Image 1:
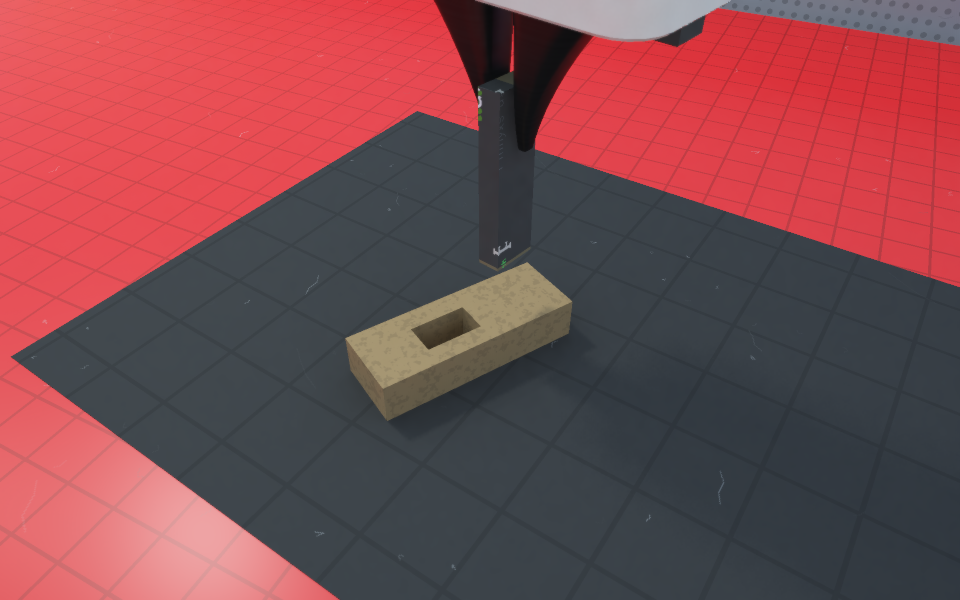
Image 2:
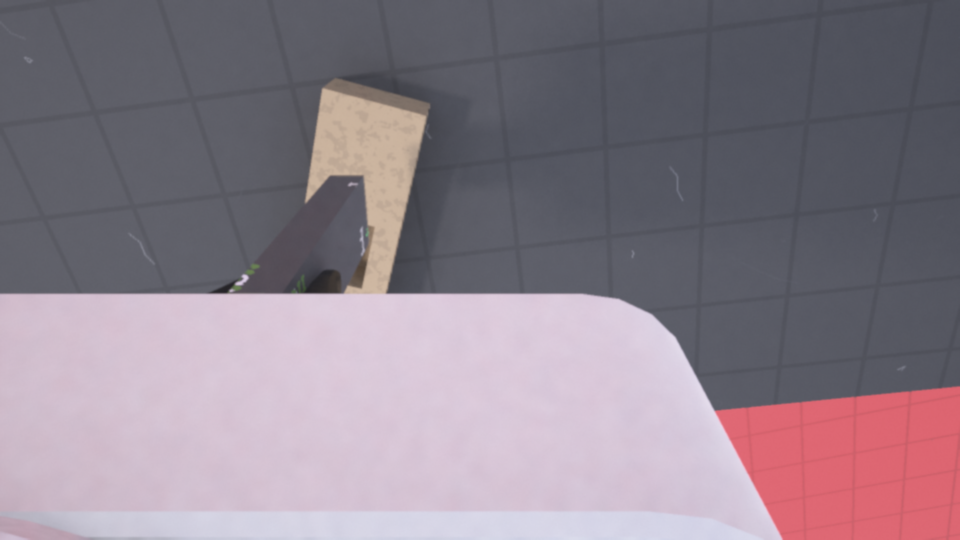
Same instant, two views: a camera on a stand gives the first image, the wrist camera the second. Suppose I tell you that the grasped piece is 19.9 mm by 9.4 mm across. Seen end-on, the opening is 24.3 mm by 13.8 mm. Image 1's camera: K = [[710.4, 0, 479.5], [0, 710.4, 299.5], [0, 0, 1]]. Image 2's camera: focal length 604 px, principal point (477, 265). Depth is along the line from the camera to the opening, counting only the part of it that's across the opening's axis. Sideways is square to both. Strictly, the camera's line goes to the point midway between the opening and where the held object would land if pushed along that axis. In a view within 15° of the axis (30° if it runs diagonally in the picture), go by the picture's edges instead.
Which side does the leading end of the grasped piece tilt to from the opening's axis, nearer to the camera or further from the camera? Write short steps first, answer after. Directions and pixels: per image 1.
If it were straight, the grasped piece would be seen about 53° from end-on
It's seen about 55° from end-on
Its rear end leans 55 - 53 = 2° further from the camera, so its leading end points nearer to the camera
Final answer: nearer
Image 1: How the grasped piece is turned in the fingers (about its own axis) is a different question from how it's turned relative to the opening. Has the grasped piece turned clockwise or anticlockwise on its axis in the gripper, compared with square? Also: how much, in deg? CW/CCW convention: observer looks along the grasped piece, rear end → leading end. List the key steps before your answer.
Across its leading end, its midline runs from (496, 251) to (514, 260)
Square in the fingers, that would run from (496, 251) to (514, 260)
So it's rolled about 0°
Final answer: 0 degrees
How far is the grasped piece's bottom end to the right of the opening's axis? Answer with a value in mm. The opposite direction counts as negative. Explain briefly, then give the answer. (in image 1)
Leading end at (505, 255), opening at (446, 327)
Gap along the axis ≈ 25.2 mm
Pushed straight in, it lands at (503, 304)
Its miss has a component of 57.6 px to the right
Scale that way ≈ 2.46 px/mm
Offset = 57.6 / 2.46 = 23.4 mm
Final answer: 23.4
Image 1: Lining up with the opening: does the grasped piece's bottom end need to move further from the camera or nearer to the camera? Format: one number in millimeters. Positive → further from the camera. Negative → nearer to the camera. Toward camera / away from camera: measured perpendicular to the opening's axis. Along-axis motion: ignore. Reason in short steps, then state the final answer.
Image 1: leading end at (505, 255), opening at (446, 327)
Image 2: leading end at (350, 208), opening at (348, 253)
Let g be the gap along the axis, d the offset away from image 1's camera, and s the offset to the right in image 1
s ≈ 23.4 mm
In image 1 it looks 27.1 mm out along the axis: 0.73 g + 0.68 d - 0.04 s = 27.1
In image 2 it looks -4.5 mm across the axis (right is positive): -0.93 d + 0.36 s = -4.5
Solving: g = 25.5 mm, d = 13.9 mm
Final answer: -13.9
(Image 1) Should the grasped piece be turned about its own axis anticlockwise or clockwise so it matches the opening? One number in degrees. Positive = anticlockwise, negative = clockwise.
-15
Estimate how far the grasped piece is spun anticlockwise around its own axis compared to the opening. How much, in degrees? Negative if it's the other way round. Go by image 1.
15
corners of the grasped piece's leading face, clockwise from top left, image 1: (479, 262), (512, 240), (530, 249), (497, 271)
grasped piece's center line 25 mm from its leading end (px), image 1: (506, 200)
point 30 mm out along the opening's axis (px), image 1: (443, 268)
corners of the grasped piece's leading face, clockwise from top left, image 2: (330, 174), (364, 174), (369, 241), (337, 241)
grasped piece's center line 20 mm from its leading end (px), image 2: (333, 235)
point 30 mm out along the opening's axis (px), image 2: (328, 297)
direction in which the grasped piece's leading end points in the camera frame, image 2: [0.03, -0.42, 0.91]
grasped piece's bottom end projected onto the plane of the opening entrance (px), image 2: (365, 180)
